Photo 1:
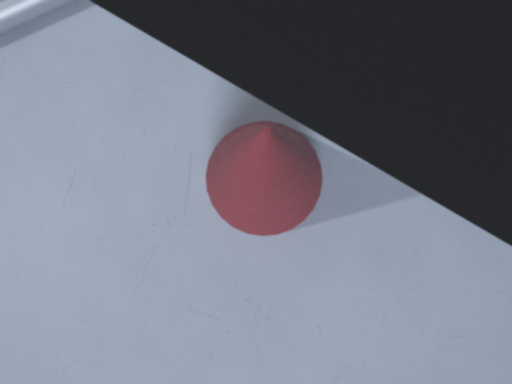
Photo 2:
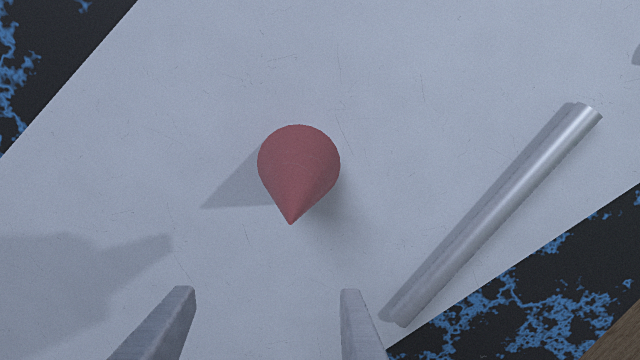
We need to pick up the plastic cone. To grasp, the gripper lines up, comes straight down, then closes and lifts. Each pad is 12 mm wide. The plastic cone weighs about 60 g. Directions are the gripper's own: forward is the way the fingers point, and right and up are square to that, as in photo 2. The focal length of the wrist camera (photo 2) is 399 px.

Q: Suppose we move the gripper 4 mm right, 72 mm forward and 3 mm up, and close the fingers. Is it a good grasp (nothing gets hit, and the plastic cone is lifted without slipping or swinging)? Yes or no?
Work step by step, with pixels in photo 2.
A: Open fingertips: (243, 202) and (340, 204)
Their height above the table: 65 mm
Way in: clear.
The fingers overlap it by 16 mm from their tips.
Width at the pads: 12 mm
Once gripped, the pads press on it about 20° from head-on.
Weight: about 60 g
Center of mass: (297, 176), 1 mm horizontally from the middle of where it's gripped
The pads can hold that.
Answer: Yes

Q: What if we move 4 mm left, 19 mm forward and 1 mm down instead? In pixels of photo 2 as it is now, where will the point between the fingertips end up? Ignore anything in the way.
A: (263, 270)

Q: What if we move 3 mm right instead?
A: (275, 299)

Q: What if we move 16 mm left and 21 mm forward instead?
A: (232, 263)

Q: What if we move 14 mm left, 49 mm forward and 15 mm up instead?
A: (248, 199)
